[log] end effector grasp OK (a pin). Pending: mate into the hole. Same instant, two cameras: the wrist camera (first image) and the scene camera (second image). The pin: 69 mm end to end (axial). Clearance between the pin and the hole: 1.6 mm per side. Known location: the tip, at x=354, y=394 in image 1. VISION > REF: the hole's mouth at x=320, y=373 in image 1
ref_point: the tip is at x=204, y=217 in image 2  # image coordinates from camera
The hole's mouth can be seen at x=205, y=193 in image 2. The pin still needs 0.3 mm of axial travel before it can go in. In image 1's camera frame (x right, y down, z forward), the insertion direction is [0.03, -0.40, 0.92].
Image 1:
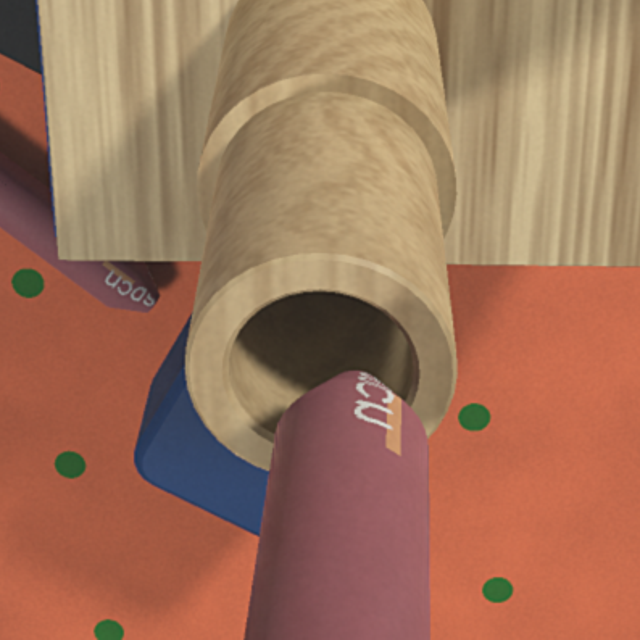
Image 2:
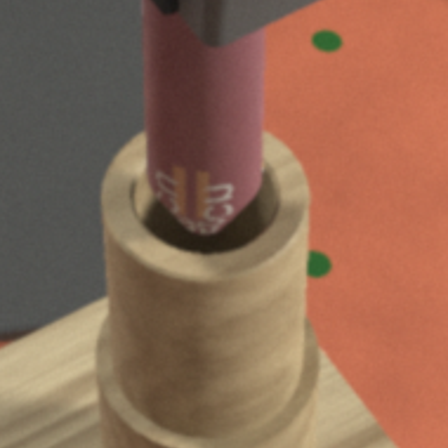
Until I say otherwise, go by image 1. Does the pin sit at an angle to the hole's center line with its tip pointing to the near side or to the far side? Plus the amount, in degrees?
2° to the far side
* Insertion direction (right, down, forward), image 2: [0.08, 0.69, 0.72]

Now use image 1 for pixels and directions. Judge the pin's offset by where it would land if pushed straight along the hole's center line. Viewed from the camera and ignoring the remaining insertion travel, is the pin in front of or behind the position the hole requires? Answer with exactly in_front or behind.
behind
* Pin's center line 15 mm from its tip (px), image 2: x=204, y=125
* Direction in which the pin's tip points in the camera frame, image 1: [0.08, -0.36, 0.93]
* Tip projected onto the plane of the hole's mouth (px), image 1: x=354, y=392
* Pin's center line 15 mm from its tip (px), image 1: x=346, y=509
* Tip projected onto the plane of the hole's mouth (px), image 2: x=204, y=219

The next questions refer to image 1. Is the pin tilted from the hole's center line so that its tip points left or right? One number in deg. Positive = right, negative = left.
3

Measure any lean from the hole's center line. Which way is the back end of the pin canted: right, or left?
It's canted left.
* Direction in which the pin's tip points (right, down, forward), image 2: [0.07, 0.73, 0.68]
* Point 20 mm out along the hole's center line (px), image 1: x=315, y=538
